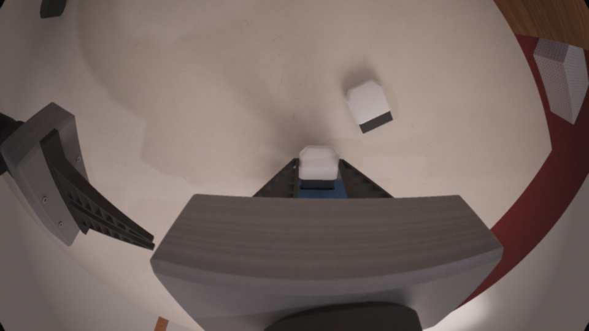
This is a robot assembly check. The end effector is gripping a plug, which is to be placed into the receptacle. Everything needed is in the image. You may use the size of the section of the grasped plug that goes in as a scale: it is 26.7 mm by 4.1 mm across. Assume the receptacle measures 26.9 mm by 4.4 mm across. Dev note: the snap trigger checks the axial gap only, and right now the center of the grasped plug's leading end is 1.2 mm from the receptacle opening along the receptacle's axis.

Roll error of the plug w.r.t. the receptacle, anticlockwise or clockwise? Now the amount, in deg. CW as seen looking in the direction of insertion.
0 degrees
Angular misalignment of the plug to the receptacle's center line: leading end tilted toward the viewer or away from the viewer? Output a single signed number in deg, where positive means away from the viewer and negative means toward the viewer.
0
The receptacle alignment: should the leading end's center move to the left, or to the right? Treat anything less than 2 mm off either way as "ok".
ok
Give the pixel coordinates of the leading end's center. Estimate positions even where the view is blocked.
(317, 186)
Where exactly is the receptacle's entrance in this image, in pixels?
(317, 187)
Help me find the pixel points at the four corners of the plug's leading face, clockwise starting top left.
(300, 184), (333, 184), (333, 188), (300, 187)
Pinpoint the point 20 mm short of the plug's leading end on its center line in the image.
(318, 165)
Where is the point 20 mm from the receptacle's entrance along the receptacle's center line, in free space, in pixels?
(318, 166)
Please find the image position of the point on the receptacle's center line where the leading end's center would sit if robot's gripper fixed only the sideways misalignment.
(317, 186)
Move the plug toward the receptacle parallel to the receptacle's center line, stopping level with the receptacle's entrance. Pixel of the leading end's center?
(317, 187)
